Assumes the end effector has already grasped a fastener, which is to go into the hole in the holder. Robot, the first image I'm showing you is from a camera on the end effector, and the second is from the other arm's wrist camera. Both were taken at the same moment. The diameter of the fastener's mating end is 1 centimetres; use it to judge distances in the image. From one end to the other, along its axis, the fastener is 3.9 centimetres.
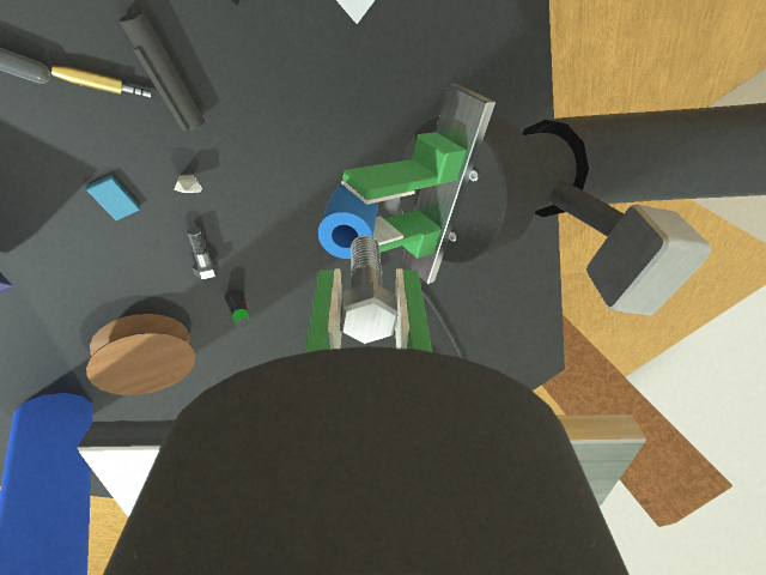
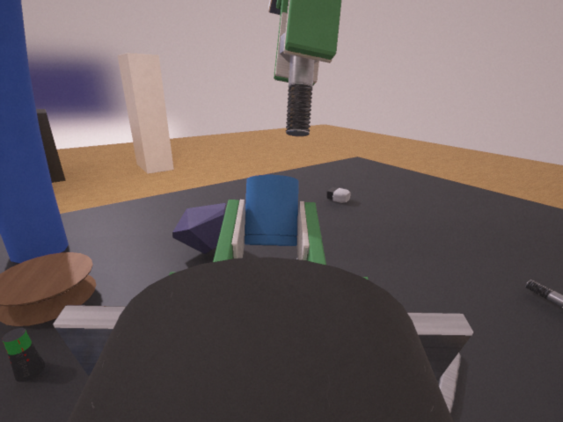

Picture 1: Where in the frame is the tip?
(365, 246)
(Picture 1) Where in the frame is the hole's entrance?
(345, 236)
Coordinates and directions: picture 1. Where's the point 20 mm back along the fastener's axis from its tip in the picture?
(366, 282)
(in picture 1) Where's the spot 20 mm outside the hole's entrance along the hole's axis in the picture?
(336, 266)
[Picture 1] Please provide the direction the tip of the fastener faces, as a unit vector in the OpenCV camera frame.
[-0.06, -0.64, 0.77]
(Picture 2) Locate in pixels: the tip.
(297, 134)
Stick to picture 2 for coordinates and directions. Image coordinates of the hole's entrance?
(272, 181)
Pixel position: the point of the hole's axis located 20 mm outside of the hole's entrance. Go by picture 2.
(274, 135)
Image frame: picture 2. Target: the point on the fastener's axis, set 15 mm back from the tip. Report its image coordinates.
(299, 96)
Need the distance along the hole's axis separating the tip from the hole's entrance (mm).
17.4 mm
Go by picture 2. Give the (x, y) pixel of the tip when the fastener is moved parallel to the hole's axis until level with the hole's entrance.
(296, 176)
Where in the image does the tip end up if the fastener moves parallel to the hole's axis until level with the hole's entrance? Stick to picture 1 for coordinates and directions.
(370, 221)
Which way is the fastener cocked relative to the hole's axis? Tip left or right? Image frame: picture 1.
Left
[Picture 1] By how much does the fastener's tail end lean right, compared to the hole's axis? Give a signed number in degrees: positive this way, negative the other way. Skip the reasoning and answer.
+8
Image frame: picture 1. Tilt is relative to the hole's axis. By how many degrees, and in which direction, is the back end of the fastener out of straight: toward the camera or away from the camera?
2°, toward the camera
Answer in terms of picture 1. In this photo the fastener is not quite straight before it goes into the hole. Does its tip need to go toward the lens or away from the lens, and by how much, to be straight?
Toward the lens, 2°
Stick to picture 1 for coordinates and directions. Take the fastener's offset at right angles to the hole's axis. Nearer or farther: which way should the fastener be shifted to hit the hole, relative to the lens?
Farther
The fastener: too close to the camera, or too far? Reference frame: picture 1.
Too close
